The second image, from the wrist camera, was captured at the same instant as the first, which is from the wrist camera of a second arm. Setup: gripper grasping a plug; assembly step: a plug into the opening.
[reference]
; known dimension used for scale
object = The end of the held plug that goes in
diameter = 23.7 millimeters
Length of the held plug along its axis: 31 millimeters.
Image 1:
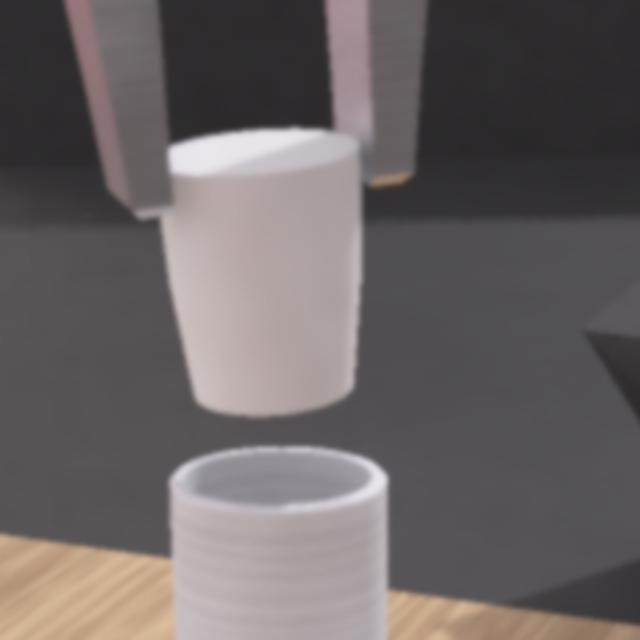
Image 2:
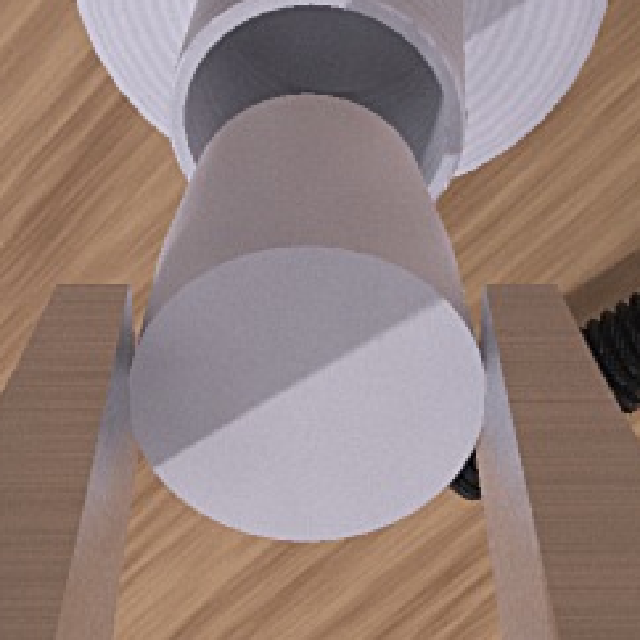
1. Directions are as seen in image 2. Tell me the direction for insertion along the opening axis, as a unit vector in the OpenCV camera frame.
[0.06, -0.53, 0.85]
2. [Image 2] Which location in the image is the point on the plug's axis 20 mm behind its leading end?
(307,321)
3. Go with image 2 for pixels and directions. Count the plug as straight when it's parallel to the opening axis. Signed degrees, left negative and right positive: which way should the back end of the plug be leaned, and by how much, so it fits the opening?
-4°
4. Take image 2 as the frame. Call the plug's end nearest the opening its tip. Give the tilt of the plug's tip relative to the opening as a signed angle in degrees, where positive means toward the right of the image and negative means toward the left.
-4°
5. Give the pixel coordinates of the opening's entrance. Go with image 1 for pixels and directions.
(277,476)
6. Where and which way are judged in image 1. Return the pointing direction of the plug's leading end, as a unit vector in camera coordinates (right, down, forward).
[0.09, 0.94, 0.32]
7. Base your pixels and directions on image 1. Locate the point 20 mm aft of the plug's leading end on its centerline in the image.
(262,235)
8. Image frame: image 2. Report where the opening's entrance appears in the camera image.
(315,126)
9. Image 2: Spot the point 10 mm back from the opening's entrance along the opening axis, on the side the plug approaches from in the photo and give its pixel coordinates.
(308,180)
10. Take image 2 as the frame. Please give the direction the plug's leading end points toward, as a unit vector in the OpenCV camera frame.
[-0.02, -0.48, 0.88]
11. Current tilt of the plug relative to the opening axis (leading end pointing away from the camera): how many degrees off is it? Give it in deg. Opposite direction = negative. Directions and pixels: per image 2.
4
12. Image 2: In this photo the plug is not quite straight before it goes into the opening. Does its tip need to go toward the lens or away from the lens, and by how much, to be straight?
Toward the lens, 4°
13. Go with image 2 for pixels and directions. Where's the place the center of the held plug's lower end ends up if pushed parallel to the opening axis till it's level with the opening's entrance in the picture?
(316,136)
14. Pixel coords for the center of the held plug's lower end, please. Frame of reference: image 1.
(273,388)
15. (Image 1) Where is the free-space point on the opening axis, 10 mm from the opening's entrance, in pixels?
(276,401)
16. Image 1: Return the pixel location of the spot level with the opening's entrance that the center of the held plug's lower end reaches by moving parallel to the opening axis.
(275,474)
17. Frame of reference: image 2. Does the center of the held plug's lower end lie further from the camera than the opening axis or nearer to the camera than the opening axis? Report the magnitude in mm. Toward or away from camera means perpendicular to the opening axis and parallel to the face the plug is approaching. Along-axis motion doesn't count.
1.1 mm further
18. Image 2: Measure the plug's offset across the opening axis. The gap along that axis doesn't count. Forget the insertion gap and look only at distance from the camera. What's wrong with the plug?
Too far from the camera.
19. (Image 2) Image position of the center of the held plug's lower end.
(307,199)
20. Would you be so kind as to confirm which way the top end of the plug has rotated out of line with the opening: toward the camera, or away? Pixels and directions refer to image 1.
Toward
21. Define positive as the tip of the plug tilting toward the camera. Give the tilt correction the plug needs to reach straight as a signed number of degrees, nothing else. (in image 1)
4
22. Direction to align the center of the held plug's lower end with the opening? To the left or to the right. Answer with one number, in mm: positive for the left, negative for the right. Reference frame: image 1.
-0.3
